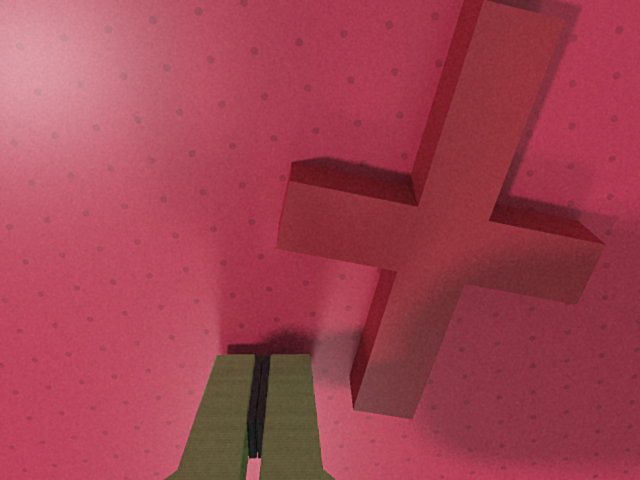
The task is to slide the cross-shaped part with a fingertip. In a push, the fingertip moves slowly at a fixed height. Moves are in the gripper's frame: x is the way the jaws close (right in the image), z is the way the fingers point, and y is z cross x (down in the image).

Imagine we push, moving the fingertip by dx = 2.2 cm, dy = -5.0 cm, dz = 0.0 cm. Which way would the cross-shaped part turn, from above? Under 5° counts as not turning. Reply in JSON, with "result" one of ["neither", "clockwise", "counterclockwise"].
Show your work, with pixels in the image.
The push goes from [263, 371] to [369, 166].
In the image, it goes mostly up.
The center of mass is at [435, 233]. Projected to the push's height, it's at [433, 229].
The push's line passes left of the center of mass.
Pushing up, left of the center of mass, turns it clockwise.
Answer: {"result": "clockwise"}
